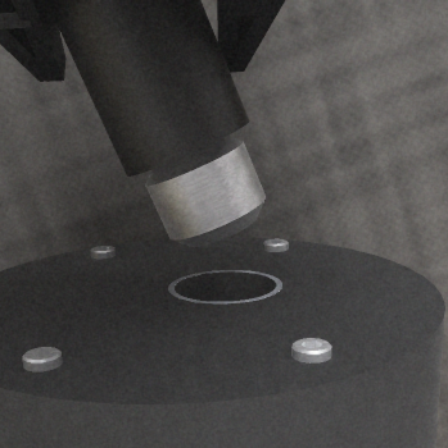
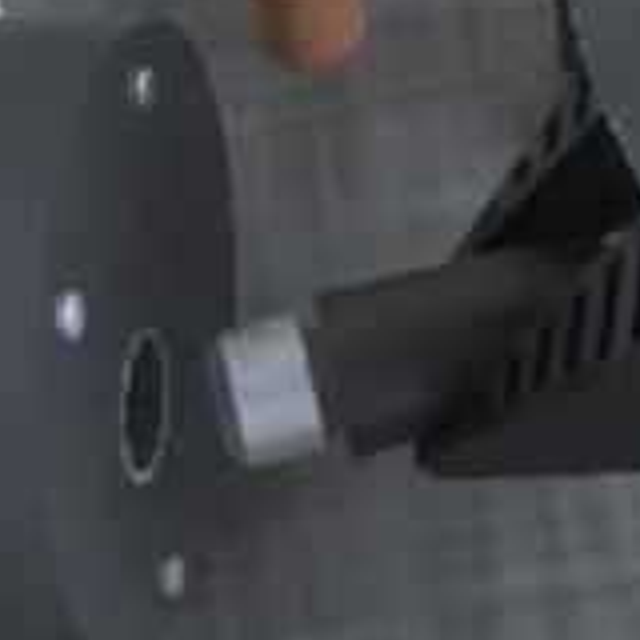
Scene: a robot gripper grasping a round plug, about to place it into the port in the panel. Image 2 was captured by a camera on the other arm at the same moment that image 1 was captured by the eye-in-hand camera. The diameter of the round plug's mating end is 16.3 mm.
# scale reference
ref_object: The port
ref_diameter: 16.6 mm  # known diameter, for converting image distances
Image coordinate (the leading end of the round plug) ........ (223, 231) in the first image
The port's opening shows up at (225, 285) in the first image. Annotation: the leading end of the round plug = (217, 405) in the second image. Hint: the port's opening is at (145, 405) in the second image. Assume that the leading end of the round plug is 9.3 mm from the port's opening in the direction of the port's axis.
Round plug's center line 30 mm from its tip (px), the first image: (143, 46)
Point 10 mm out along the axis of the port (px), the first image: (223, 225)
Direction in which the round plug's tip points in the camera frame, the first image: [0.40, 0.87, 0.27]
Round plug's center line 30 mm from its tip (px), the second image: (461, 346)
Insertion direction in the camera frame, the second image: [-1.00, -0.06, 0.02]
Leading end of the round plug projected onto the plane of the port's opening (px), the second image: (143, 401)
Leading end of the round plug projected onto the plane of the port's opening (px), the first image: (225, 287)
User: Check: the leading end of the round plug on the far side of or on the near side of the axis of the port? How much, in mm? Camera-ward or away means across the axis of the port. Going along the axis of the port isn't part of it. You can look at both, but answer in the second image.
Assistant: Near side, 0.7 mm
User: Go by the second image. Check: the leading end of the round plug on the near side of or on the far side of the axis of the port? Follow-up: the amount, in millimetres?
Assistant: Near side, 0.7 mm
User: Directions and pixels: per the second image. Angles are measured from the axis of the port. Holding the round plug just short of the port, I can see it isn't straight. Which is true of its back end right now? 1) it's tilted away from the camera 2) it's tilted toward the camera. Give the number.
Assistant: 1
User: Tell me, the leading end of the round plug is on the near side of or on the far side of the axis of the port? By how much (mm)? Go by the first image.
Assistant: Near side, 0.9 mm
